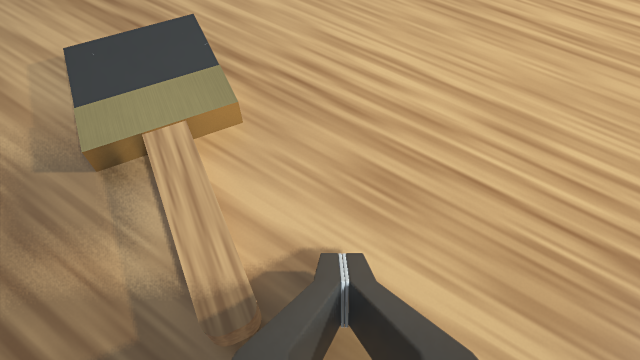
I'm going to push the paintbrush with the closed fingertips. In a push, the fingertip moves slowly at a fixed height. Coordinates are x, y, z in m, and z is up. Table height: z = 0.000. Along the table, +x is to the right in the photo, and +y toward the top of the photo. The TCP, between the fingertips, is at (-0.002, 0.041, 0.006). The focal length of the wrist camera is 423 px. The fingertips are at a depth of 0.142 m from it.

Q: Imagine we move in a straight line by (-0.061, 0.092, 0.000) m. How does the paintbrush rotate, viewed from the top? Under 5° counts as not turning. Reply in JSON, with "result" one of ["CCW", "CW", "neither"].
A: {"result": "CCW"}

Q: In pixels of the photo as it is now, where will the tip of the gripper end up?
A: (202, 83)

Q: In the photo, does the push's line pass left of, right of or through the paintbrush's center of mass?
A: Right of it

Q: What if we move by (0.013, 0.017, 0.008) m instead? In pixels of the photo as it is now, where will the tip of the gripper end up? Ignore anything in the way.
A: (380, 217)

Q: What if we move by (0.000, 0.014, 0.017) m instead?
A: (342, 211)
